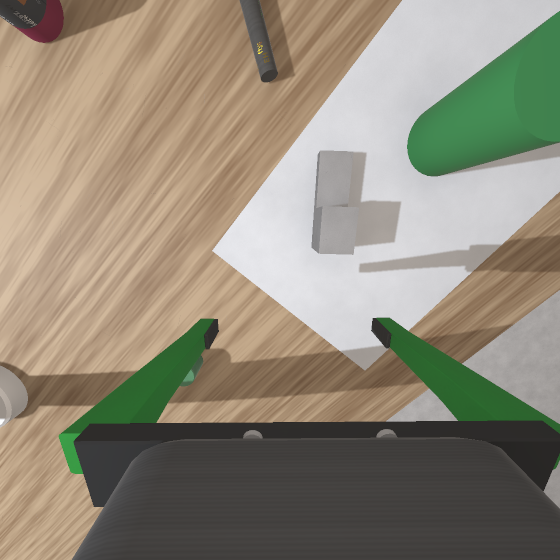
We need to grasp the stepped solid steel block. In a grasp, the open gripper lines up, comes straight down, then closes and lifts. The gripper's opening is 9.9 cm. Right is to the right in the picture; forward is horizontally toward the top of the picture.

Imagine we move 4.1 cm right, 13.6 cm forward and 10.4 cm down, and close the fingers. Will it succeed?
No

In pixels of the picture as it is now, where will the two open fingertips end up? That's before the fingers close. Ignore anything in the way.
[280, 143] and [385, 142]

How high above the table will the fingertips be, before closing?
1.0 cm
